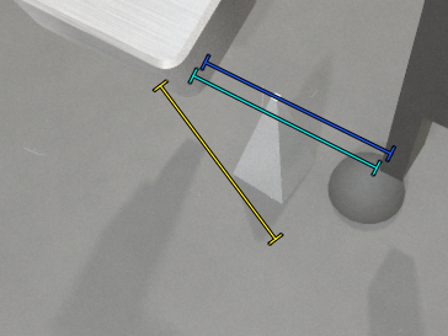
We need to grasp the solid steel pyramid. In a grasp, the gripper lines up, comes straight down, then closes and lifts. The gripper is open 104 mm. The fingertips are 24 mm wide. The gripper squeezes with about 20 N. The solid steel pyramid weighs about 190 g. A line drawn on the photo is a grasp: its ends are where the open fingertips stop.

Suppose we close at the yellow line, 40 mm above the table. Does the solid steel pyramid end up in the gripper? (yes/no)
no
